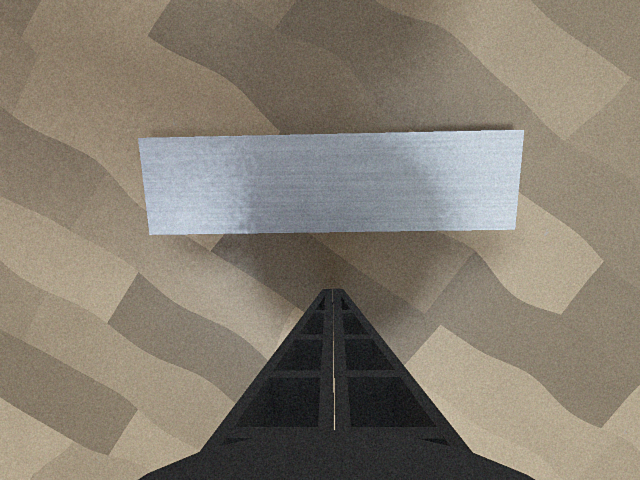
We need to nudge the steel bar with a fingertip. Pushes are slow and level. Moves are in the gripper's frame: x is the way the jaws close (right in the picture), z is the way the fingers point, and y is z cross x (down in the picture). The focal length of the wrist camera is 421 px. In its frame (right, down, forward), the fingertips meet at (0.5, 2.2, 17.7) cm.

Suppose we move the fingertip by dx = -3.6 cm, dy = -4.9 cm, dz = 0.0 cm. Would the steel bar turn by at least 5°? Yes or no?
Yes

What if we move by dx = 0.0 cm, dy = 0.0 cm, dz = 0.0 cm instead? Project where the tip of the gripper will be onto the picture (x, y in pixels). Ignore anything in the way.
(332, 294)

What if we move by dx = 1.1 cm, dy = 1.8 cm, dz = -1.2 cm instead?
(360, 346)

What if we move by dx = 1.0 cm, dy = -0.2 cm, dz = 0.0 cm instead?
(357, 288)
